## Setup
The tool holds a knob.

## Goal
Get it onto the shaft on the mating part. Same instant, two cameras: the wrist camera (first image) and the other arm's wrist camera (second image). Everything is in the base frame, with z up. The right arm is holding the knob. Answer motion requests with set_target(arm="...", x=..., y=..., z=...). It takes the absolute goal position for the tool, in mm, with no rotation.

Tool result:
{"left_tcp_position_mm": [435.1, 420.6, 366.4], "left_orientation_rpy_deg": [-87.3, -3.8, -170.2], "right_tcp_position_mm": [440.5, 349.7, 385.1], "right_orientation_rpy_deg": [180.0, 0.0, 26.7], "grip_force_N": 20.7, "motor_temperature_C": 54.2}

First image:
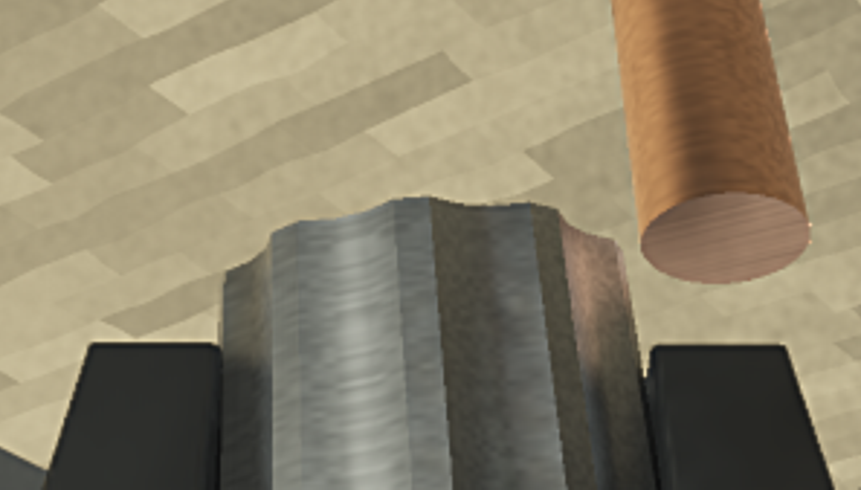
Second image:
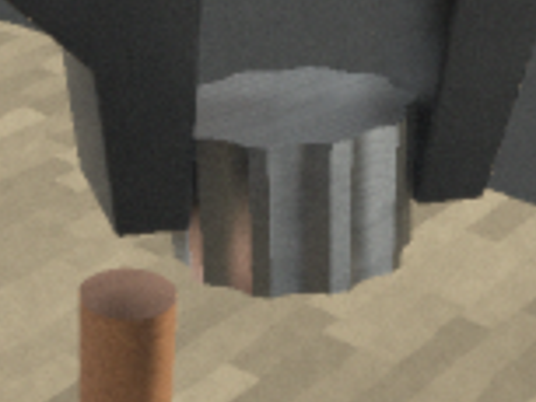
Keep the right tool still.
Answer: set_target(arm="right", x=440.5, y=349.7, z=385.1)
